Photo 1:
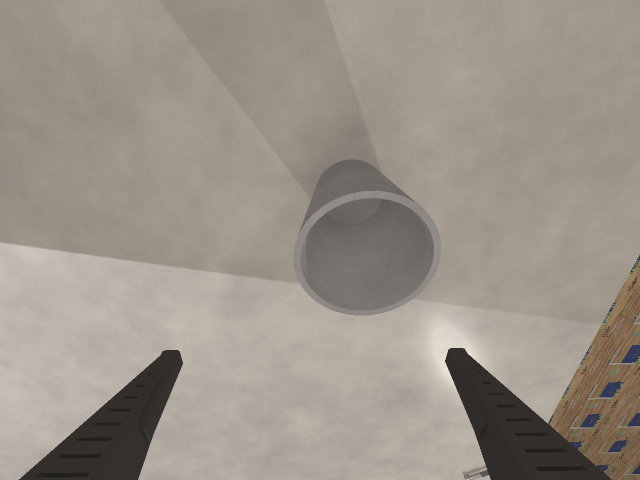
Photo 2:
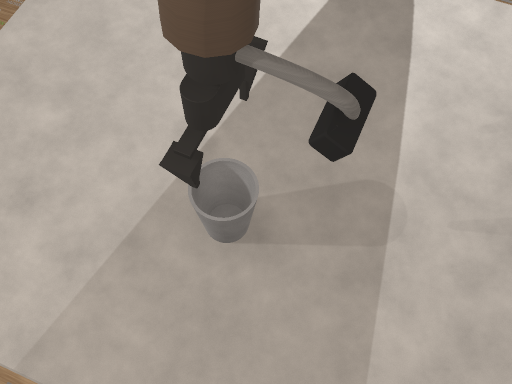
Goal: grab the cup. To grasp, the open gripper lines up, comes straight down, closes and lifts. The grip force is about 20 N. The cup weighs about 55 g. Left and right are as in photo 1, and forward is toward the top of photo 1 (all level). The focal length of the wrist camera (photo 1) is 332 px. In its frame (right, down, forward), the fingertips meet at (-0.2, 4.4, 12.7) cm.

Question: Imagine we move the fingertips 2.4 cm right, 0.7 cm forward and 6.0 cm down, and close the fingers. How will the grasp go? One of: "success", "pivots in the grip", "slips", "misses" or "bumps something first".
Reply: success

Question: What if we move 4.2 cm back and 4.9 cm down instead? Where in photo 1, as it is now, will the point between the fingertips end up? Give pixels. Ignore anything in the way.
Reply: (315, 338)

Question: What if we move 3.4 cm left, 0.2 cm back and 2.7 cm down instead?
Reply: (238, 311)
